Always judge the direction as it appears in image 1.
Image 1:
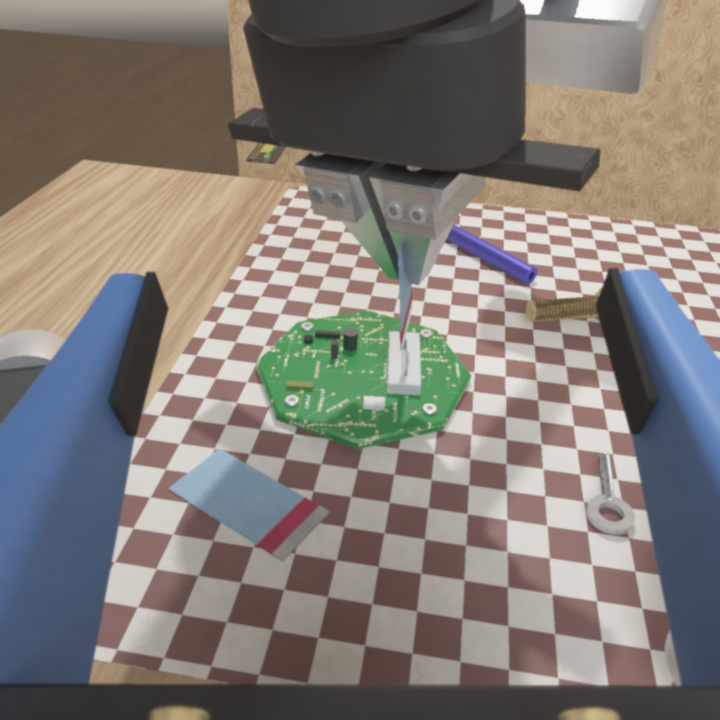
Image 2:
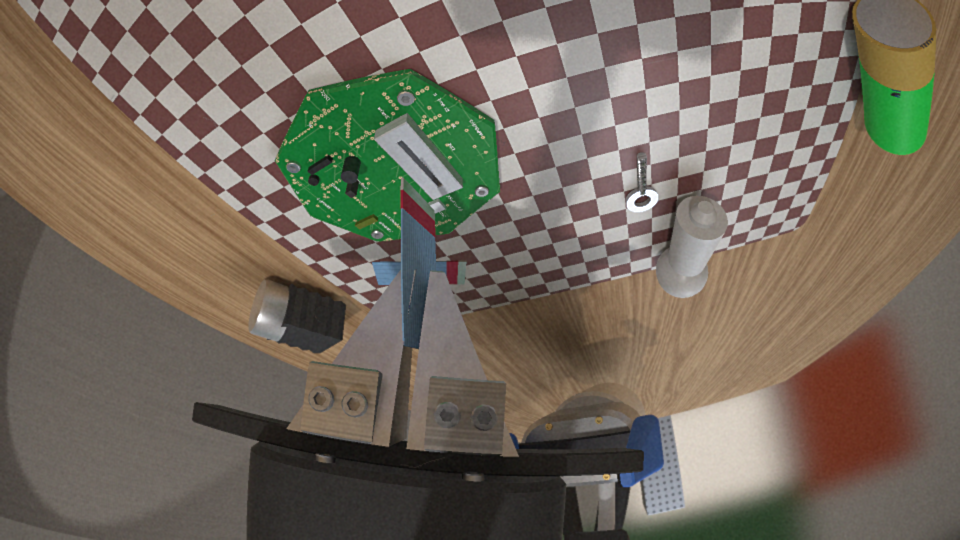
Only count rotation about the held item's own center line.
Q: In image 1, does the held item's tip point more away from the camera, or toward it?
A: away
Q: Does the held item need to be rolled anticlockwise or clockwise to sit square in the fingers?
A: clockwise
